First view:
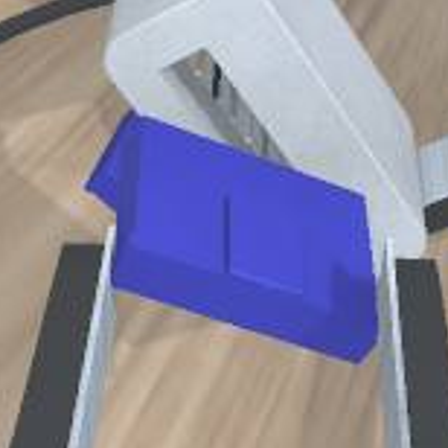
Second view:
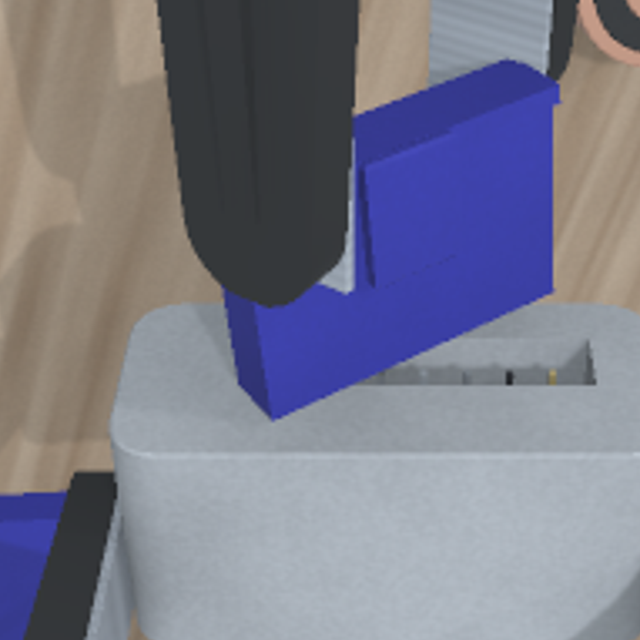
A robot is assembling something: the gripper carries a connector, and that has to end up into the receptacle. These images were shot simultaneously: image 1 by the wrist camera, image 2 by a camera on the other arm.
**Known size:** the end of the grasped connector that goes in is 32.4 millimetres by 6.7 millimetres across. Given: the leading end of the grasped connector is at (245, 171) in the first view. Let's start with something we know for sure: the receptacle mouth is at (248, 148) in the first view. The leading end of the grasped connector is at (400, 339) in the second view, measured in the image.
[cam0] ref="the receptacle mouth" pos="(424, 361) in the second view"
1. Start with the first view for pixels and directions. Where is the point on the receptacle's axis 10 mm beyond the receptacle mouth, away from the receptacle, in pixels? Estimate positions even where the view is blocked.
(246, 197)
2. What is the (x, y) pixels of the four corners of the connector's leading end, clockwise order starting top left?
(143, 113), (364, 193), (339, 225), (122, 148)
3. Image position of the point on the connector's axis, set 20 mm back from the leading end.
(248, 284)
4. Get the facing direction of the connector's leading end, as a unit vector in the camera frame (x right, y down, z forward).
[-0.02, -0.63, 0.78]
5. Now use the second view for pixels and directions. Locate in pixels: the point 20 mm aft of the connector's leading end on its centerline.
(385, 164)
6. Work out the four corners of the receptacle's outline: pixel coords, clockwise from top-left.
(258, 339), (588, 339), (596, 384), (253, 384)
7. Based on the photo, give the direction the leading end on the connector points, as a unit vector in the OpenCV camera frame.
[0.07, 0.80, 0.59]
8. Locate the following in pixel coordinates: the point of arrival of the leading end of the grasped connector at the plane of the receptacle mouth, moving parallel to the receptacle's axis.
(400, 350)
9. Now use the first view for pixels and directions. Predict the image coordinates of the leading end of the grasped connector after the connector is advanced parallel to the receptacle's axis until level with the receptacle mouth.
(245, 165)
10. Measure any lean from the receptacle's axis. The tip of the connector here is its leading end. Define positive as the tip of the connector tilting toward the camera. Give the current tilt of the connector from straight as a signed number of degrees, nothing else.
3
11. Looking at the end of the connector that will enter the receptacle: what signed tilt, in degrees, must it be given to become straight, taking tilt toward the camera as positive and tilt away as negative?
-3°
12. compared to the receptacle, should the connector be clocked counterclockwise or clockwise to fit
clockwise
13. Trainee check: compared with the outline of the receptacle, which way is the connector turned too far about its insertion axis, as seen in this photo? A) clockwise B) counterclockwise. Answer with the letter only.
B
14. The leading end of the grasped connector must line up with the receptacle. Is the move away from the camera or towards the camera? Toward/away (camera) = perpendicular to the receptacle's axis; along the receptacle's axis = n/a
Towards
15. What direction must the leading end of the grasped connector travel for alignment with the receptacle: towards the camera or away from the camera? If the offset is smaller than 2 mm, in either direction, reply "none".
Towards
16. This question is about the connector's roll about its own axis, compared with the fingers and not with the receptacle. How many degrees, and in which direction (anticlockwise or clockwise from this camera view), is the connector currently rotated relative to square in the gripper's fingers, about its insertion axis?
25°, clockwise
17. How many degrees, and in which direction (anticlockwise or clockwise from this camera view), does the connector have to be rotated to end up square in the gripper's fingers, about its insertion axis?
25°, anticlockwise
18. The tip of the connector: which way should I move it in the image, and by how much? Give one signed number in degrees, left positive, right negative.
-2°
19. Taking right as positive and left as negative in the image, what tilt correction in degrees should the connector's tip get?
2°
